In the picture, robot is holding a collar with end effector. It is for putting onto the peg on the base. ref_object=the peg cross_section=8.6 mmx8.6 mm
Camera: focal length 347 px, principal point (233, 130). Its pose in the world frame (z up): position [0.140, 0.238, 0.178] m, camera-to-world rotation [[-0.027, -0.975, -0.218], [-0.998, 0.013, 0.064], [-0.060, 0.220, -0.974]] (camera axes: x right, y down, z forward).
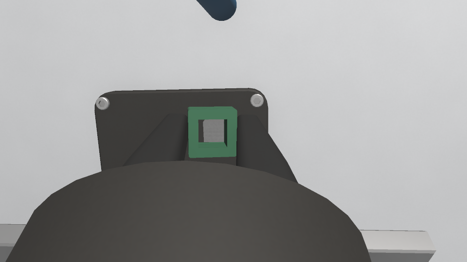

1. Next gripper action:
Tilt the collar's tail end 12° to the left and 2° toward the bottom of the picture, pivoting on its leading end. Turn it 2° anticlockwise, as seen from its tail end. Shift the collar 1.2 mm to the left and 5.5 mm toward the bottom of the picture. Then push it straight on.
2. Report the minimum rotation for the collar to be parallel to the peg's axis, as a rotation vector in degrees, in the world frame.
[-12, -2, 0]
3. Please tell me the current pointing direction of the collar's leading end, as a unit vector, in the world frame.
[-0.04, 0.21, -0.98]
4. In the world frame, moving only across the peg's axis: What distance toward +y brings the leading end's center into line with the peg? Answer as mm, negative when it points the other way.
1.4
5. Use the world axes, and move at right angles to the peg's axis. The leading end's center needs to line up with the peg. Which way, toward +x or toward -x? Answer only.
-x
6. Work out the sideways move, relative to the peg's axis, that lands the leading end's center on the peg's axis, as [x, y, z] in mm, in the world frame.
[-5.5, 1.4, 0.0]
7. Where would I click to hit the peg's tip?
(213, 132)
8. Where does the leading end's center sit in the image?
(210, 129)
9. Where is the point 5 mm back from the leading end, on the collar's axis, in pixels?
(211, 131)
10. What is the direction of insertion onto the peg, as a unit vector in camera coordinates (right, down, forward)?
[0.06, -0.22, 0.97]
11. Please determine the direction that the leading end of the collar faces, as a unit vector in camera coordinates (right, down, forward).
[-0.15, -0.18, 0.97]
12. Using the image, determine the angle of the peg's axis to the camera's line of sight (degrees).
15
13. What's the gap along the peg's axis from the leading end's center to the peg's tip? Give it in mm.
Hard to tell from nearly end-on: probably 15 to 30 mm. A look from the side would help.
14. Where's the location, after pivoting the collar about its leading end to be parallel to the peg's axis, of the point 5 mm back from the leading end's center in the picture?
(208, 132)
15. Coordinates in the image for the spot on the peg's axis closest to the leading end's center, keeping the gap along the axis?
(207, 144)
